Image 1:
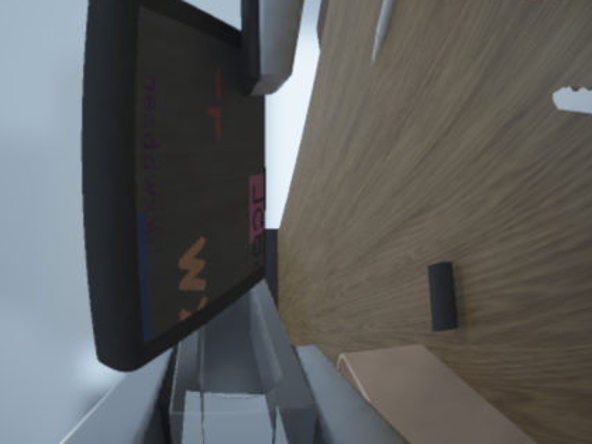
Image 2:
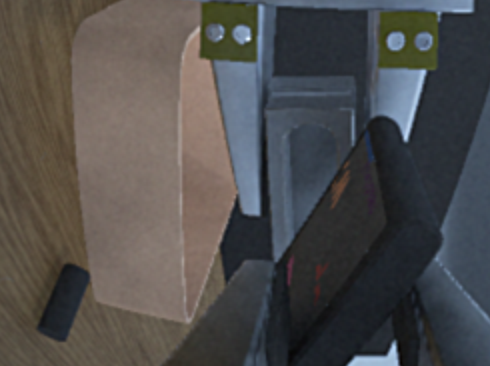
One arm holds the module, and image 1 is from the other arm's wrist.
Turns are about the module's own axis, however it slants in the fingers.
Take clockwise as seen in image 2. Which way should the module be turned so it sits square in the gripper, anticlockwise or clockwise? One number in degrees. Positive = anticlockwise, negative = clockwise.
31
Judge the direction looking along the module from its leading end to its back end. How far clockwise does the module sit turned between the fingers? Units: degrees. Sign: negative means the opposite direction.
-31
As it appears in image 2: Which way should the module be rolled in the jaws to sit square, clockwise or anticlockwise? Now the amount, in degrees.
31° anticlockwise
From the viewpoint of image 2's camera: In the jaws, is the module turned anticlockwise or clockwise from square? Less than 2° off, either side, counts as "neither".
Clockwise
